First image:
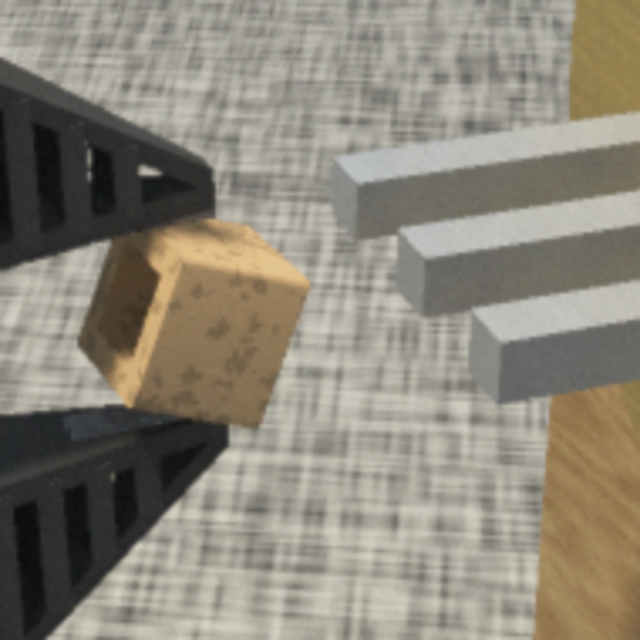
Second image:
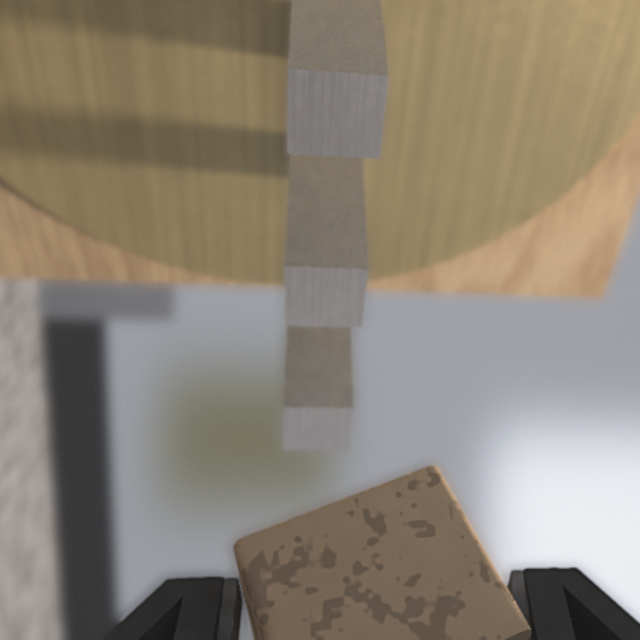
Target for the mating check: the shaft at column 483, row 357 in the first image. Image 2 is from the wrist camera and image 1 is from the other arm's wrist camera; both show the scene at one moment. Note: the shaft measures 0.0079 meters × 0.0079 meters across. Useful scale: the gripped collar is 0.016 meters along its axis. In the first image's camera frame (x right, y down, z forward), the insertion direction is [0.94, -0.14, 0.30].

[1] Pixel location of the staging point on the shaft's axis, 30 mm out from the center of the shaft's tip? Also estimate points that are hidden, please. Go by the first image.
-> (225, 401)
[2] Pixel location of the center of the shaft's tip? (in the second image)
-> (317, 429)
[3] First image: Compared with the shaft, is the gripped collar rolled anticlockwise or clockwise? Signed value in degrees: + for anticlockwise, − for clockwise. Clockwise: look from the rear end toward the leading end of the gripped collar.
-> +5
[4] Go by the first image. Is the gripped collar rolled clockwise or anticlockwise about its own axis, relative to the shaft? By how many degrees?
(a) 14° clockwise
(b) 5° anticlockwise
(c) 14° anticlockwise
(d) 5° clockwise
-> b
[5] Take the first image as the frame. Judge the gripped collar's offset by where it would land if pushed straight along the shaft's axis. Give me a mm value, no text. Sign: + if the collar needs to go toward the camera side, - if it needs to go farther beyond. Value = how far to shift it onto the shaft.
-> 9.0
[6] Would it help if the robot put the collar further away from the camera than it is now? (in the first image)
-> No
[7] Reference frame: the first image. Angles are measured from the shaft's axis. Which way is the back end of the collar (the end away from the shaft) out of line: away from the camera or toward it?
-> Toward it
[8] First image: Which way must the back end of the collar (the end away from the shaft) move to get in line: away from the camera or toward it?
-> Away from the camera
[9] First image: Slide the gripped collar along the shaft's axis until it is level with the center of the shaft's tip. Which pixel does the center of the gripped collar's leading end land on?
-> (441, 295)
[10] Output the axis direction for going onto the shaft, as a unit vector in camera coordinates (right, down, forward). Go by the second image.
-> [-0.09, -0.70, 0.71]
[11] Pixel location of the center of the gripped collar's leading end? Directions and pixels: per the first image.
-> (254, 326)
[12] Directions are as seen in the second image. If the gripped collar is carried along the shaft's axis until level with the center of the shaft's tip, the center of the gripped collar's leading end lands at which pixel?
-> (337, 360)
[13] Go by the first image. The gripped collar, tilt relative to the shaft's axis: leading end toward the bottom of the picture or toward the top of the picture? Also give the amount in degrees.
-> down, 18°
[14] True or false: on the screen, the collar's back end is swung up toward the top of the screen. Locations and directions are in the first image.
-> True
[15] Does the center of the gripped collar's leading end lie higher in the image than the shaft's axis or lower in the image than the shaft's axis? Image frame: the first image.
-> higher
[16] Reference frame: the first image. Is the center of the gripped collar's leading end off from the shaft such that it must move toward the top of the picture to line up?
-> no
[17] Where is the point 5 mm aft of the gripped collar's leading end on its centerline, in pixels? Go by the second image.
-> (363, 601)
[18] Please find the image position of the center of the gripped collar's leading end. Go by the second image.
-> (340, 552)
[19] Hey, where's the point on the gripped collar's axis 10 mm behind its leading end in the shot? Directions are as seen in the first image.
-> (174, 311)
